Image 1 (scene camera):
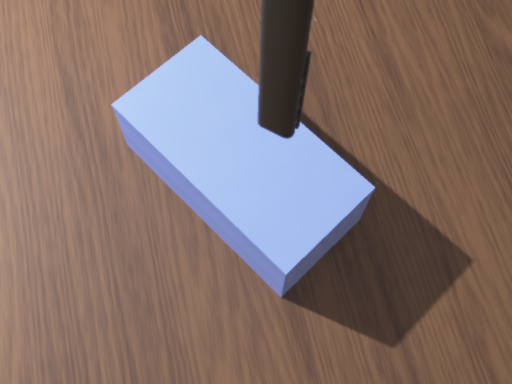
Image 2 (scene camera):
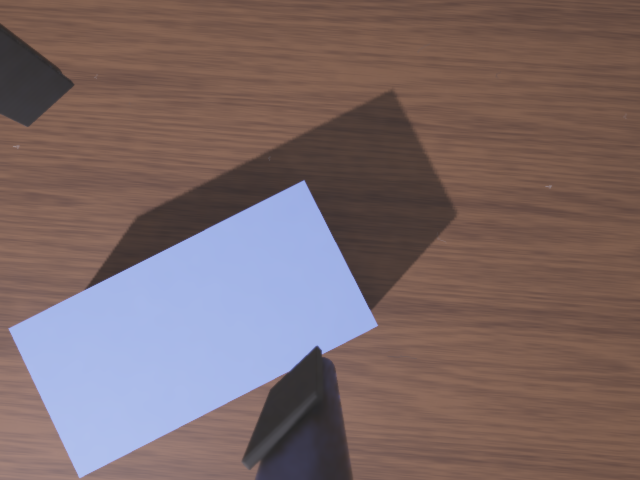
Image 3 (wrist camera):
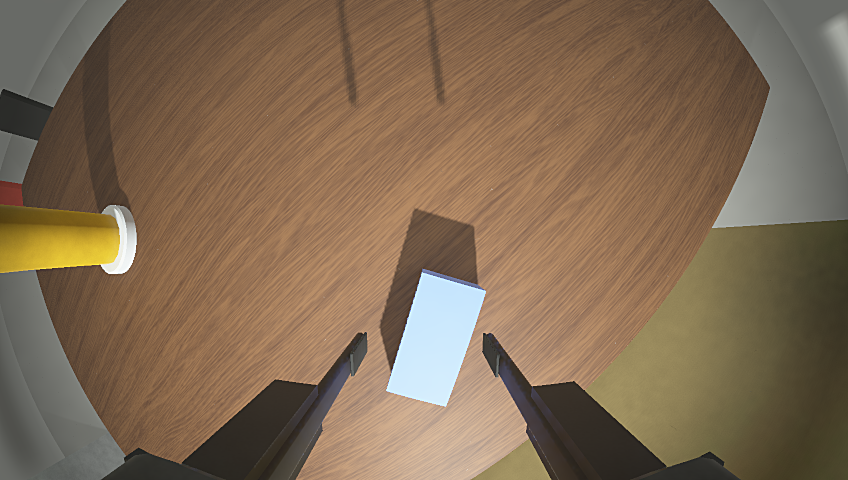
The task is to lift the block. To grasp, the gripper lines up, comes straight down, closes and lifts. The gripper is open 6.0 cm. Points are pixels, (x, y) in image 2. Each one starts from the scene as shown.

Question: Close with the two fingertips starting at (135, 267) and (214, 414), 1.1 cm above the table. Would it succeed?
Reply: Yes

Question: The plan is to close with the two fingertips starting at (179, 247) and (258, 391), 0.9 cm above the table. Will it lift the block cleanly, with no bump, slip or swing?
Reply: Yes

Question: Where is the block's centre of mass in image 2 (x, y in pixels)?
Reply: (206, 321)

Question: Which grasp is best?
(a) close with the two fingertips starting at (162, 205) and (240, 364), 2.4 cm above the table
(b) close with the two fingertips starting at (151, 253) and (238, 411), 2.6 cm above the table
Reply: (b)

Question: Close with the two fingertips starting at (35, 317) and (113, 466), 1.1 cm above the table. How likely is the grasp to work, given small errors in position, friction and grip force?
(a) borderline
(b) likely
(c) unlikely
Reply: a

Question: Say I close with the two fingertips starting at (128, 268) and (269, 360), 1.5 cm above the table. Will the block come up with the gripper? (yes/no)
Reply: no
